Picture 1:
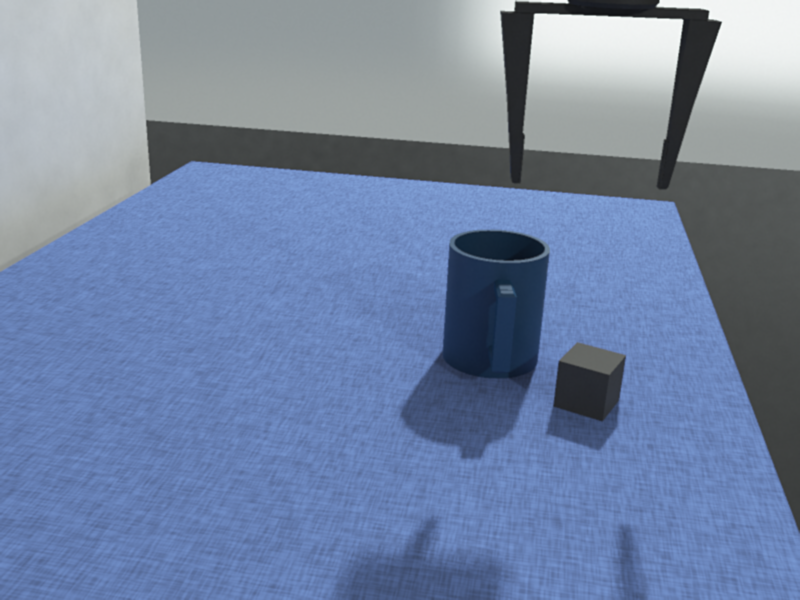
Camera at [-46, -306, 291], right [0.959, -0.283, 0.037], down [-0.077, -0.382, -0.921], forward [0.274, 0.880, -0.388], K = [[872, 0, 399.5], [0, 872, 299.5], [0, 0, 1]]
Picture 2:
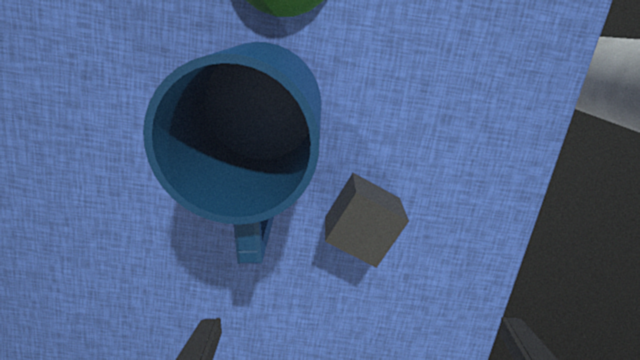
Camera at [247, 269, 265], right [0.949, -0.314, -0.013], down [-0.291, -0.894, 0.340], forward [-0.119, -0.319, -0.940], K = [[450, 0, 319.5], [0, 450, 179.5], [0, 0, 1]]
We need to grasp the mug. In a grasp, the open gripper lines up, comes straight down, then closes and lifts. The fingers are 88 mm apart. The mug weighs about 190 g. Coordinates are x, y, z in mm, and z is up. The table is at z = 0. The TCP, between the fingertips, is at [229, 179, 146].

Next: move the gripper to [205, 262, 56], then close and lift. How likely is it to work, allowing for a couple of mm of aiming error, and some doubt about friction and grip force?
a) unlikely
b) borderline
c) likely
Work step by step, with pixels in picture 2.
Open fingertips: [147, 66] and [340, 63]
Their height above the table: 56 mm
Way in: clear.
The fingers overlap it by 32 mm from their tips.
They meet a corner or a slope.
That's too steep for friction to hold.
Answer: a

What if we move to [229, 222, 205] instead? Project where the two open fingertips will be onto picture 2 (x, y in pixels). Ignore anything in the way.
[42, 349] and [583, 349]

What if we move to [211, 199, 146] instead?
[145, 289] and [430, 288]

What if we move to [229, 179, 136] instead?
[229, 305] and [490, 305]
